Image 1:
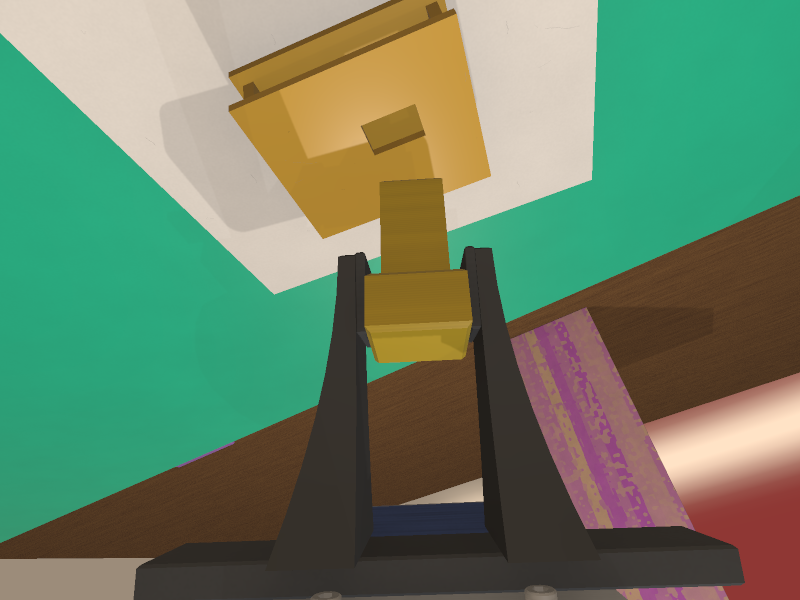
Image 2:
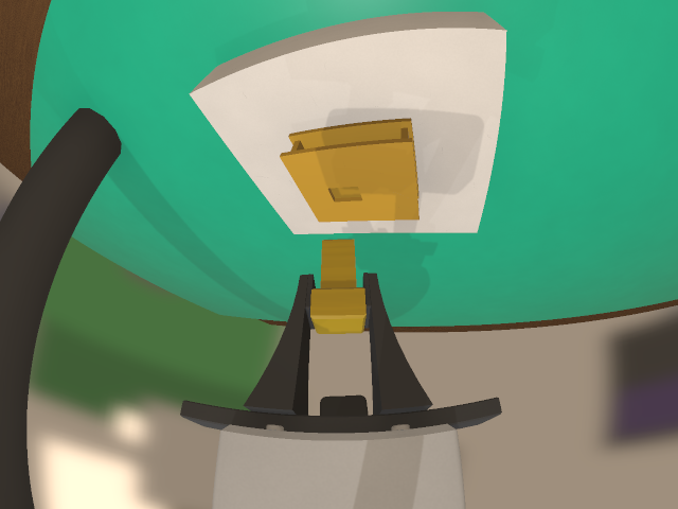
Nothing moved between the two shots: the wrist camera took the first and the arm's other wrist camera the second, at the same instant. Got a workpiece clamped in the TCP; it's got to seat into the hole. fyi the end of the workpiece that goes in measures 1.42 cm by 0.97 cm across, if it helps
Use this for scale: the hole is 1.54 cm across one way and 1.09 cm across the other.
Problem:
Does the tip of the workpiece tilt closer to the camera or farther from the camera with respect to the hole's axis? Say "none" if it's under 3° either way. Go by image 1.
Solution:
closer
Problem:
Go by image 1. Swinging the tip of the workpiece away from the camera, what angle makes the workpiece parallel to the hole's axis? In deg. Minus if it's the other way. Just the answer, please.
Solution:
6
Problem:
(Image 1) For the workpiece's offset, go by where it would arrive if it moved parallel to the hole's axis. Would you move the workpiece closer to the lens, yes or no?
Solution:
No
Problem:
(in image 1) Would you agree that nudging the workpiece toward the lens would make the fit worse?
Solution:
Yes
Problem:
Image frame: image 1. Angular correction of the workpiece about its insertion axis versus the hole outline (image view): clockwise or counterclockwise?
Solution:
counterclockwise
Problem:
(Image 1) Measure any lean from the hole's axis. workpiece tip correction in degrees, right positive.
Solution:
-11
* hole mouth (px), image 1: (394, 130)
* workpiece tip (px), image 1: (411, 190)
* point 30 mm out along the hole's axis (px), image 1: (417, 209)
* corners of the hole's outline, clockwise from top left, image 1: (360, 125), (415, 103), (425, 135), (374, 155)
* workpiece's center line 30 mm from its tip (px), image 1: (417, 305)
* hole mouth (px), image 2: (345, 194)
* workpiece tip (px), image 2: (338, 244)
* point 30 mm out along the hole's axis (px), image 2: (335, 247)
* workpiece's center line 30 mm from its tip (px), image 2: (339, 305)
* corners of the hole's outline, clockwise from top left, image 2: (327, 188), (357, 186), (362, 200), (334, 202)
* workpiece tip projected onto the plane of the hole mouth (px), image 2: (346, 198)
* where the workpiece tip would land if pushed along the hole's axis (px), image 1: (390, 120)
